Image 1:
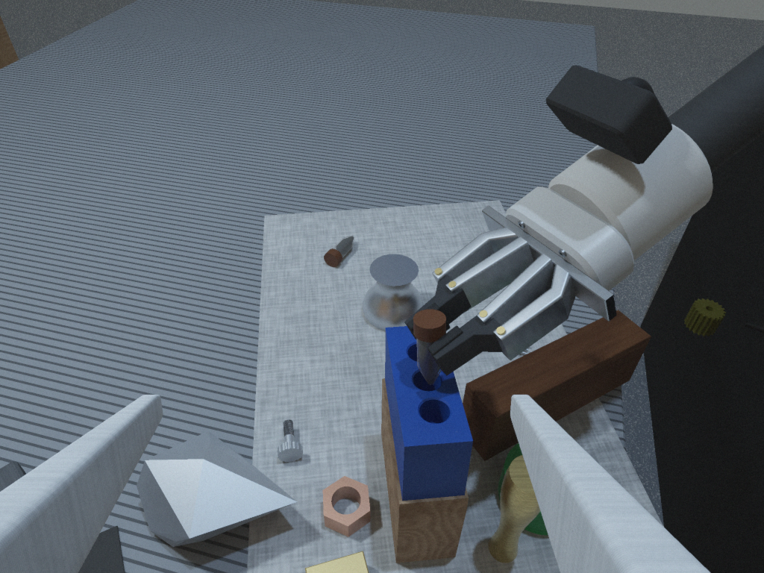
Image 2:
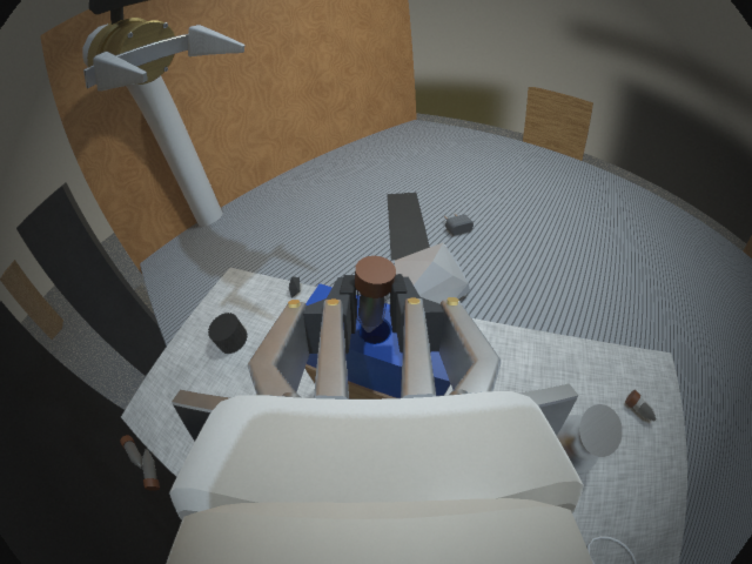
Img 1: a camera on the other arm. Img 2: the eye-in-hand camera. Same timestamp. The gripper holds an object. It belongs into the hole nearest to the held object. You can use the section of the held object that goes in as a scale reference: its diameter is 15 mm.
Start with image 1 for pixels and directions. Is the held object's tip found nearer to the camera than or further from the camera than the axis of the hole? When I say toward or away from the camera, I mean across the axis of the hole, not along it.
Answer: Nearer
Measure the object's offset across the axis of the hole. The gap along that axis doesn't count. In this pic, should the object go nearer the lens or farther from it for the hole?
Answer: Farther
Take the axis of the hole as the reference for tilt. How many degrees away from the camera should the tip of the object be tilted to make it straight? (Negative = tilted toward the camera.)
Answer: 3.4°
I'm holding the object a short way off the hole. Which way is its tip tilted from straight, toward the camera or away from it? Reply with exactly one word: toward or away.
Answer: toward
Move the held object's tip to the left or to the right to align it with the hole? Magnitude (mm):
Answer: 2.0 mm left
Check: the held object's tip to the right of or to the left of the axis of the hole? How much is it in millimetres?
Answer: 2.0 mm right
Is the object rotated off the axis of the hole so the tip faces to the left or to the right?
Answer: Right
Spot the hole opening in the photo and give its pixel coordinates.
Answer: (427, 379)
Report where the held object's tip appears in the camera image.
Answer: (430, 382)
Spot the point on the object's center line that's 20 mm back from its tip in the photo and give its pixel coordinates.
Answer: (430, 356)
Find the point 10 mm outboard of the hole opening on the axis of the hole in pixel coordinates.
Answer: (428, 367)
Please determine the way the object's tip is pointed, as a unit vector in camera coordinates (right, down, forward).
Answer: [0.06, 0.84, 0.54]
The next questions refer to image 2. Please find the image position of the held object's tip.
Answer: (368, 329)
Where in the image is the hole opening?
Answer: (374, 329)
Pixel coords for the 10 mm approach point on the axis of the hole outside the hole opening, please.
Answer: (374, 319)
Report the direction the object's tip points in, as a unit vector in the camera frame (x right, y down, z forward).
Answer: [-0.09, 0.69, 0.71]
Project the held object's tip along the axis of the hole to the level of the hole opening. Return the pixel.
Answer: (368, 330)
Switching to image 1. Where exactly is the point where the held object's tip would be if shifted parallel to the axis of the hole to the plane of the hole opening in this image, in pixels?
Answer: (430, 383)
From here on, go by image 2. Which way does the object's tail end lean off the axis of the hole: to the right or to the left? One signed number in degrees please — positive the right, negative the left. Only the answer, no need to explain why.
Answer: 5.1
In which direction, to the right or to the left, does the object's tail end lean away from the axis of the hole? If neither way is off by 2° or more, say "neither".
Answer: Right
